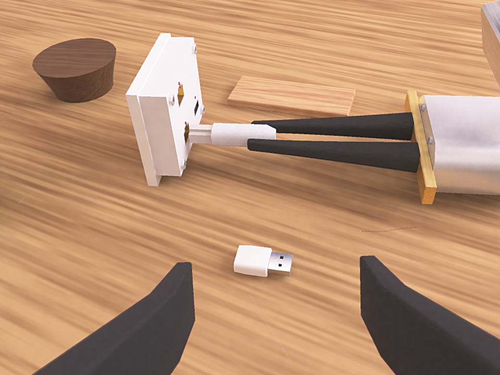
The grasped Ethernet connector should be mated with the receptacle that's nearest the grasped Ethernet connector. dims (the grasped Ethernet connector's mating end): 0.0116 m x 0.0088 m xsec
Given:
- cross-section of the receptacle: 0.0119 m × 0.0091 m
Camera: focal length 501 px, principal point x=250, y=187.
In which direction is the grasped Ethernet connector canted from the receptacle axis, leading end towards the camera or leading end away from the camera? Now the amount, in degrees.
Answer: 0.0°
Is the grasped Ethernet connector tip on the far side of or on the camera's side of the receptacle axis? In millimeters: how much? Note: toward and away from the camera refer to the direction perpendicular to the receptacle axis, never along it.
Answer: Unclear from this view: somewhere between 8 mm to the camera's side and 3 mm to the far side. A closer look or another angle would help.
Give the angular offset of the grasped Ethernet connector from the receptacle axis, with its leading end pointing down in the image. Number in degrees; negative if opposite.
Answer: 0.0
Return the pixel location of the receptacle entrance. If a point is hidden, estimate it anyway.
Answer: x=186, y=133
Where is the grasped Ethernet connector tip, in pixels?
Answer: x=190, y=133
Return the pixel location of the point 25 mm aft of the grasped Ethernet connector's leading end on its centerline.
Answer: x=228, y=134
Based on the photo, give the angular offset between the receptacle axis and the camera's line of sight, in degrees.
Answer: 75.3°
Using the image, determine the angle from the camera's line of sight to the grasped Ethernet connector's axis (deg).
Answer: 75.8°
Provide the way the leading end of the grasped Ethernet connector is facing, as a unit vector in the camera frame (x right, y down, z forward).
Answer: [-0.99, -0.05, 0.13]
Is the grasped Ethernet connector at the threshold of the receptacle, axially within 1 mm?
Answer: no
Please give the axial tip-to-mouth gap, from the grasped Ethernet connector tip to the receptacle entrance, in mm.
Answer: 3 mm
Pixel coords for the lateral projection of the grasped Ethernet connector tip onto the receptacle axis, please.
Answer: x=190, y=133
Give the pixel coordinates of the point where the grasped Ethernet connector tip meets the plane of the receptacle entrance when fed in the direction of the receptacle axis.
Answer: x=186, y=133
